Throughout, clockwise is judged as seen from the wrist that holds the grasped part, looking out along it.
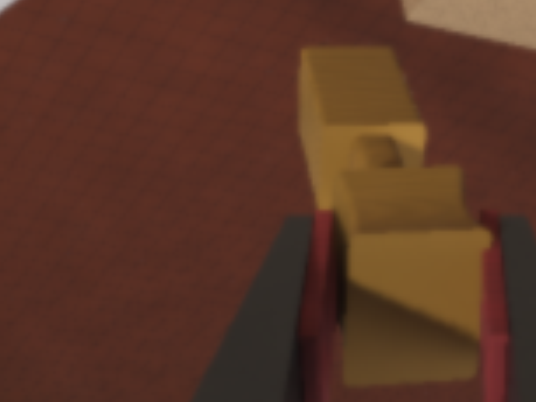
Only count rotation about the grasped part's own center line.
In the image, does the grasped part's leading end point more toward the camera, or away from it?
Away
